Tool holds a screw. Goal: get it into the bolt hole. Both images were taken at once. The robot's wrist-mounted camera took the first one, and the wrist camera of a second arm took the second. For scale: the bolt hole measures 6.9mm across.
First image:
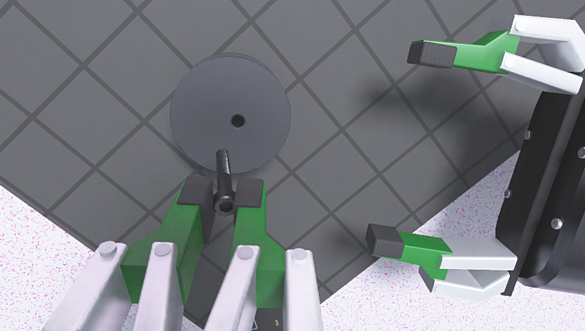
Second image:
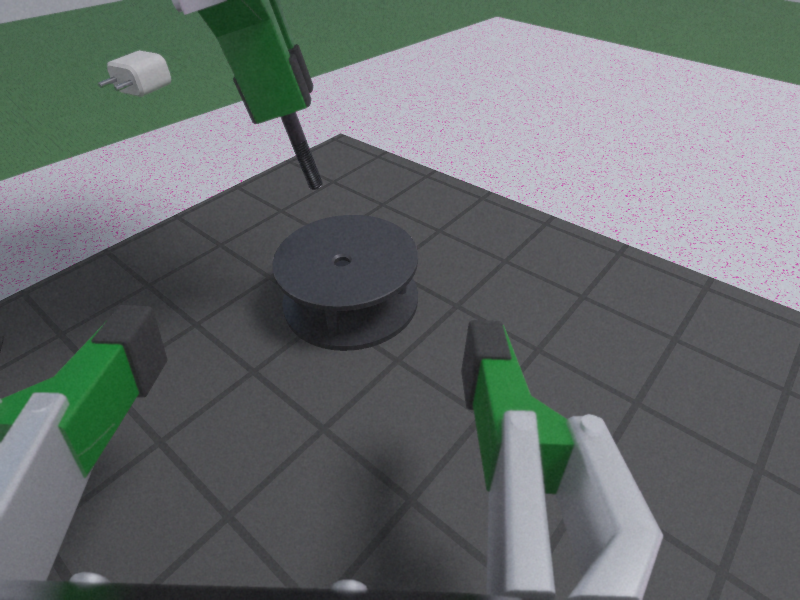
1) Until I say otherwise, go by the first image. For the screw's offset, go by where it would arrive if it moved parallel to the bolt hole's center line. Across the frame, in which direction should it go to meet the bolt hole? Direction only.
right
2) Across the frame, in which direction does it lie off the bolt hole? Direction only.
left
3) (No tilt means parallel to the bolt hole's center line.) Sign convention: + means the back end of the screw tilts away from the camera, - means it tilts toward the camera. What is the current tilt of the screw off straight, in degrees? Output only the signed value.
+10.2
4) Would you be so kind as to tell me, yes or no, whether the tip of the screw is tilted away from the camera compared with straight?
No
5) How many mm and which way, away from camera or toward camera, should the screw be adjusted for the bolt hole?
7.0 mm toward the camera.
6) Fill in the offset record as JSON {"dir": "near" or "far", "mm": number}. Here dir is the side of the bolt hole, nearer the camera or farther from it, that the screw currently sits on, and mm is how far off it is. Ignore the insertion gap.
{"dir": "far", "mm": 7.0}
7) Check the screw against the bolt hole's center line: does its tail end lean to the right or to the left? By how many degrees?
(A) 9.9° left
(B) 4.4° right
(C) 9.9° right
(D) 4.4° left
B
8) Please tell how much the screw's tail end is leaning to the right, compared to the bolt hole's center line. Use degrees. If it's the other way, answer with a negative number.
4.4
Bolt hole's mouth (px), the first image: (237, 122)
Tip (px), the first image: (222, 153)
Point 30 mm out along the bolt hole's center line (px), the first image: (237, 138)
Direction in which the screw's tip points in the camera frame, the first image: [-0.19, -0.52, 0.83]
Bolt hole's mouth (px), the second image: (341, 260)
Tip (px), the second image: (316, 185)
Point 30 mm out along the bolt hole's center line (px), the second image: (333, 200)
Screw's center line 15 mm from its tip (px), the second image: (303, 153)
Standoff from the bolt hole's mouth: 33.1 mm
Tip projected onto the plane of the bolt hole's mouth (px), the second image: (326, 251)
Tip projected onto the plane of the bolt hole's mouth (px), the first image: (224, 133)
